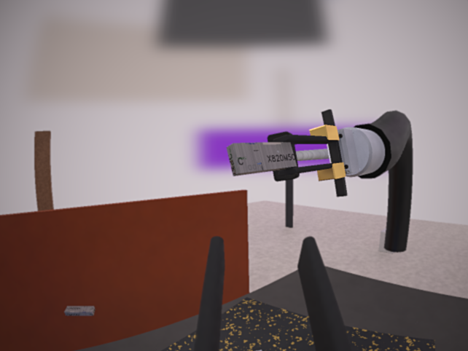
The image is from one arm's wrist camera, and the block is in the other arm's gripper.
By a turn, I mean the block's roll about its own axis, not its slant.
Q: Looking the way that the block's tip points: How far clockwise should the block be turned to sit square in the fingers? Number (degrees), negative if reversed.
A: -7
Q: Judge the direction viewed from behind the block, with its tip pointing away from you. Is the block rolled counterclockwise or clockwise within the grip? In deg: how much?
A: clockwise, 7°
